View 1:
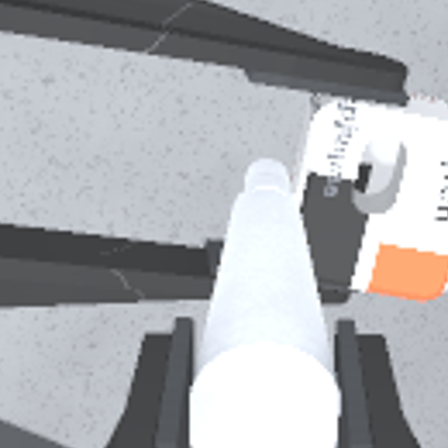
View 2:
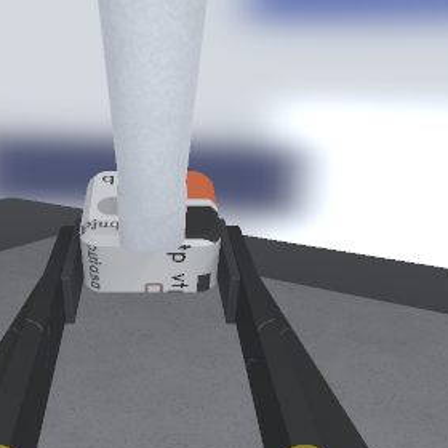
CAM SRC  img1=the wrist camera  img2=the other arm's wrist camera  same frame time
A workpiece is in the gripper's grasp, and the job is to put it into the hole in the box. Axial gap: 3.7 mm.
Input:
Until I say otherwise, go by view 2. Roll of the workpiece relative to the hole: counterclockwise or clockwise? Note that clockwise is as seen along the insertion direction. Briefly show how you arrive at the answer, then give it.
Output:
Across its tip, its midline runs from (121, 244) to (182, 239)
Matched to the hole, that would run from (121, 241) to (182, 241)
So it's rolled about 8° counterclockwise
So: Counterclockwise

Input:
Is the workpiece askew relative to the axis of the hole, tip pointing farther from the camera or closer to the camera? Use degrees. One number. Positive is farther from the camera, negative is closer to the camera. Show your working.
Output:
If it were straight, the workpiece would be seen about 51° from end-on
It's seen about 51° from end-on
Its back end leans 51 - 51 = 0°
So: 0

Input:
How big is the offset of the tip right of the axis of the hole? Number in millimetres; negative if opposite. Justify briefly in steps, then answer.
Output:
Tip at (151, 241), hole at (126, 205)
Gap along the axis ≈ 3.7 mm
Pushed straight in, it lands at (151, 255)
Its miss has a component of 24.3 px right
Scale that way ≈ 4.47 px/mm
Offset = 24.3 / 4.47 = 5.4 mm
So: +5.4

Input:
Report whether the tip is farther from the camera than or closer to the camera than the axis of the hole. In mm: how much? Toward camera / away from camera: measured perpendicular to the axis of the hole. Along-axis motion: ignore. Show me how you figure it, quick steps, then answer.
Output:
View 2: tip at (151, 241), hole at (126, 205)
View 1: tip at (265, 196), hole at (380, 175)
Let g be the gap along the axis, d the offset away from view 2's camera, and s the offset to the right in view 2
s ≈ 5.4 mm
In view 2 it looks -7.5 mm out along the axis: 0.82 g + 0.57 d - 0.02 s = -7.5
In view 1 it looks -18.8 mm across the axis (right is positive): 0.9 d - 0.44 s = -18.8
Solving: g = 3.7 mm, d = -18.2 mm
So: Closer, 18.2 mm
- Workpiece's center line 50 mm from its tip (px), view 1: (264, 338)
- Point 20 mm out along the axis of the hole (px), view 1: (391, 220)
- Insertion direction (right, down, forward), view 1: [-0.02, -0.50, 0.87]
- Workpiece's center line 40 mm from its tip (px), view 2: (152, 43)
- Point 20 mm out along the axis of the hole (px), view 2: (123, 128)
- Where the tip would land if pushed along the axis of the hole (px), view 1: (266, 189)
